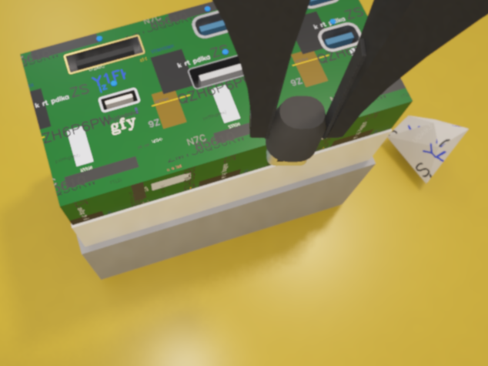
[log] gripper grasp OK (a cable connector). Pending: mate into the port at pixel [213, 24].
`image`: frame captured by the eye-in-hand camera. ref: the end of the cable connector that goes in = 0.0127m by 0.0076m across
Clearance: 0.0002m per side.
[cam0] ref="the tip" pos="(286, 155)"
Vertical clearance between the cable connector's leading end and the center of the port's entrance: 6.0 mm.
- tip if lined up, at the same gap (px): (214, 12)
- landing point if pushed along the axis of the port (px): (283, 163)

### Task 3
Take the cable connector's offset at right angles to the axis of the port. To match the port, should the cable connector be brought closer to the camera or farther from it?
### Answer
Farther

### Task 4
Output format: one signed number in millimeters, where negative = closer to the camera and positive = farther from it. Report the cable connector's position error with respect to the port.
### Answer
-49.6

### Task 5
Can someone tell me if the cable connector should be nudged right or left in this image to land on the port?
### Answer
It should be nudged left.

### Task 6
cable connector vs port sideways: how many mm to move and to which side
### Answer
32.7 mm, left

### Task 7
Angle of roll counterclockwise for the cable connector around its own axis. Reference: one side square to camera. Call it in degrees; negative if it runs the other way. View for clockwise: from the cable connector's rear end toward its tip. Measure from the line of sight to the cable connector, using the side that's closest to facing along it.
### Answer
21.0

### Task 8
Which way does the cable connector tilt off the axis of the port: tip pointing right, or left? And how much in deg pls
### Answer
1.1° right

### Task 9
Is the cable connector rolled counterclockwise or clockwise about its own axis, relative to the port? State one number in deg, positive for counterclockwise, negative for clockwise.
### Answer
-18.4

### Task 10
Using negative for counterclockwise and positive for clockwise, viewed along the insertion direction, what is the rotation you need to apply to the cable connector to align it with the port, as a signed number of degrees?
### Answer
-18.4°
